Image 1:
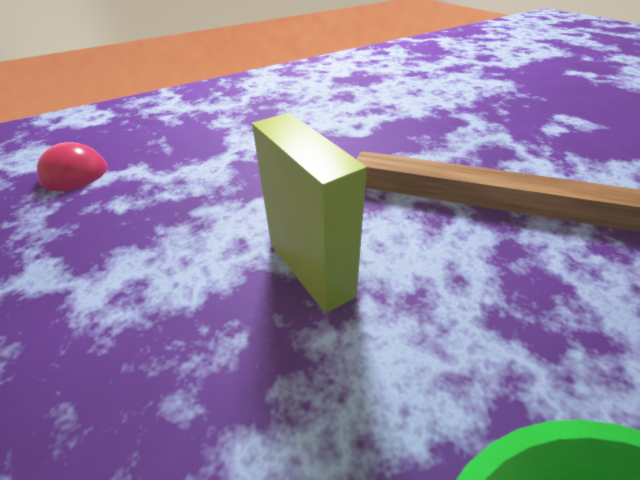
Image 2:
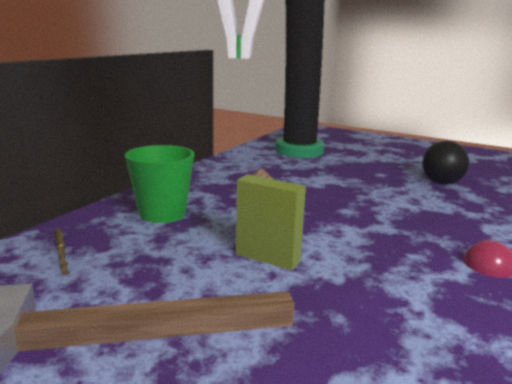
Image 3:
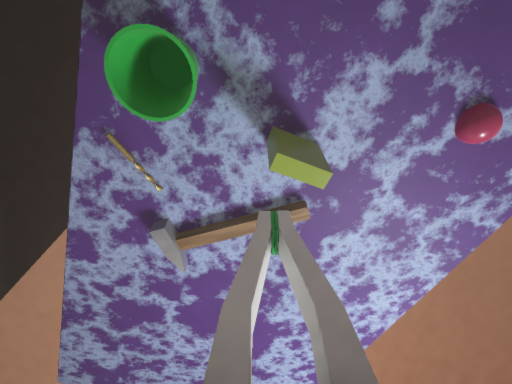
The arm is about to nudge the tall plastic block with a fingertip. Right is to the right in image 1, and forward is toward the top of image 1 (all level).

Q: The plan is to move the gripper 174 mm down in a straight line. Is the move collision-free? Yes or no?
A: No
